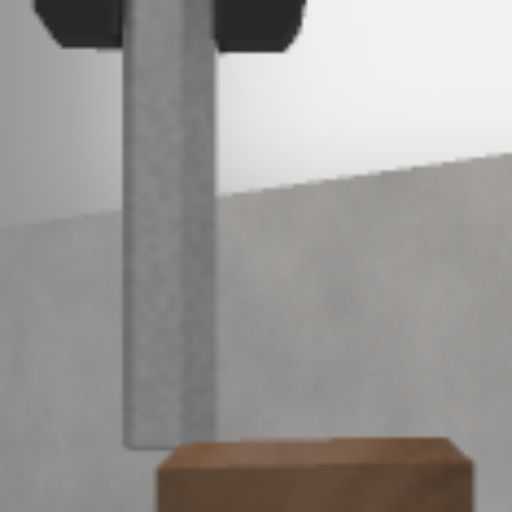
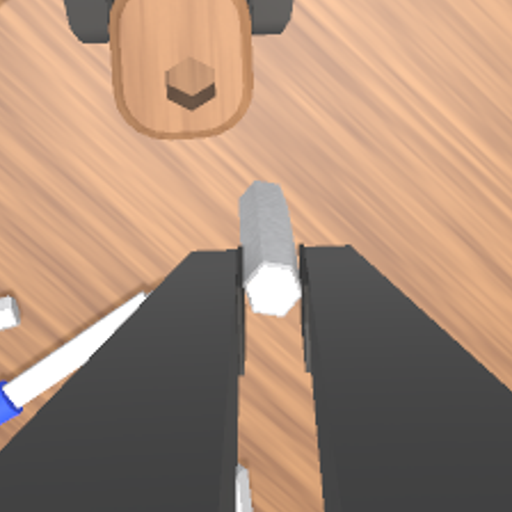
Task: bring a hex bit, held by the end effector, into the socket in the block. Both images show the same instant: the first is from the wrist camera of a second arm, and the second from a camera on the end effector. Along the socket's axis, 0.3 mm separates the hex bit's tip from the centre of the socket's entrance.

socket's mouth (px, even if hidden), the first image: (298, 444)
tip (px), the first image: (169, 449)
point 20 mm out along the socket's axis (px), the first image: (292, 167)
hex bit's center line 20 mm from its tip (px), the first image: (169, 197)
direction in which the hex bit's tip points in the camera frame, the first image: [0.01, 1.00, -0.07]
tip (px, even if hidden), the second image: (263, 202)
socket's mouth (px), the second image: (190, 84)
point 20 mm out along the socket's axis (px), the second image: (189, 118)
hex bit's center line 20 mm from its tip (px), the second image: (267, 241)
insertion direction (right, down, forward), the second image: [-0.07, -0.19, 0.98]
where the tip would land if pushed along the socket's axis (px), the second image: (263, 201)
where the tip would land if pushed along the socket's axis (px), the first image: (169, 453)
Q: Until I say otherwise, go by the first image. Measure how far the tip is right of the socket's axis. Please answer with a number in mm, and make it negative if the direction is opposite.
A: -9.7
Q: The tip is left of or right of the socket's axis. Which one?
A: left
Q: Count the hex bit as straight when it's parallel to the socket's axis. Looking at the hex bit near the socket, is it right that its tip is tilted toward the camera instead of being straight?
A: No
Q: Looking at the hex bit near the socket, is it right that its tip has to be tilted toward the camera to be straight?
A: Yes
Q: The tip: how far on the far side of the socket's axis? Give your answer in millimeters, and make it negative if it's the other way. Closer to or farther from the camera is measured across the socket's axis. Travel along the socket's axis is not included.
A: 19.9
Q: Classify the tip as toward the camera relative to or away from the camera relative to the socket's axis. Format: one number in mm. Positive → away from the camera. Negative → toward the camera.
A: 19.9
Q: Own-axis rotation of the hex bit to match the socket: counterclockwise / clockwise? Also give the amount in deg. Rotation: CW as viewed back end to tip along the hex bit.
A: 17.4° clockwise
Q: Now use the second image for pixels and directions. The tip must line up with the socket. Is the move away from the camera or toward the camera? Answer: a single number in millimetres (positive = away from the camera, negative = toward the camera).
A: -19.8
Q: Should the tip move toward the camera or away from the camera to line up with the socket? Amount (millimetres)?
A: 19.8 mm toward
